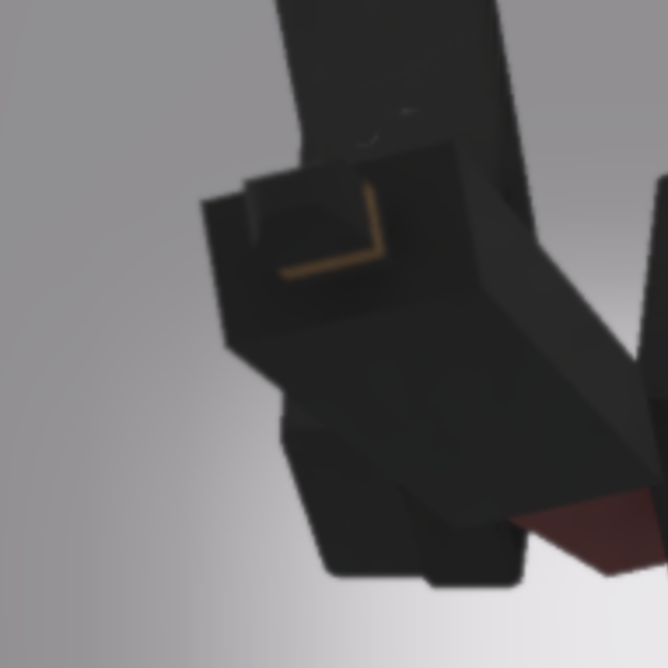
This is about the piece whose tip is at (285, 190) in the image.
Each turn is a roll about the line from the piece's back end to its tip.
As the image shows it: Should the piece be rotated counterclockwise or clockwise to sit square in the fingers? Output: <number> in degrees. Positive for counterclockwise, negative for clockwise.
-12
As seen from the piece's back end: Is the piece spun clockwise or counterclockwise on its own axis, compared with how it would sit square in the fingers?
Clockwise
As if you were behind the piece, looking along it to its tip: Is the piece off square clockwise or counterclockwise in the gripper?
Clockwise
